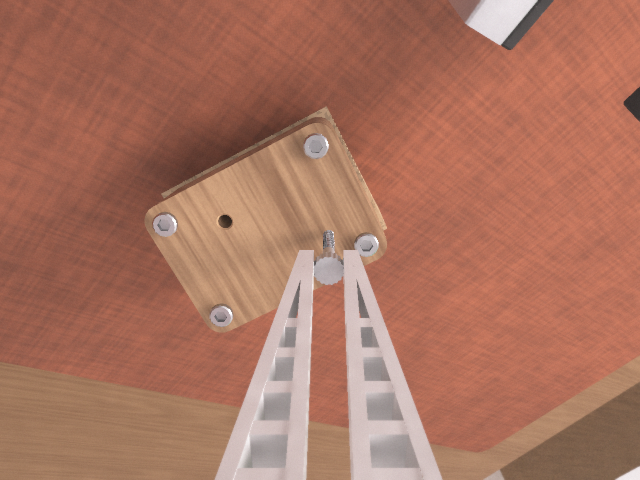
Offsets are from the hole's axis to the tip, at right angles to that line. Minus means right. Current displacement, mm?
-27 mm
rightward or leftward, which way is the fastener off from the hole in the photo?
rightward
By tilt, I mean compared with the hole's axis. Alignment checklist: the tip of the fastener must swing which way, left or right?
right
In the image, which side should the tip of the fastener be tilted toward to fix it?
Right
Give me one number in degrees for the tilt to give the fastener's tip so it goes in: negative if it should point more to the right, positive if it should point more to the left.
-2°
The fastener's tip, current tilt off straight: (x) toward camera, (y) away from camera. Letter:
x
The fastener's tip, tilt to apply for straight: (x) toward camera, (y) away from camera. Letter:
y
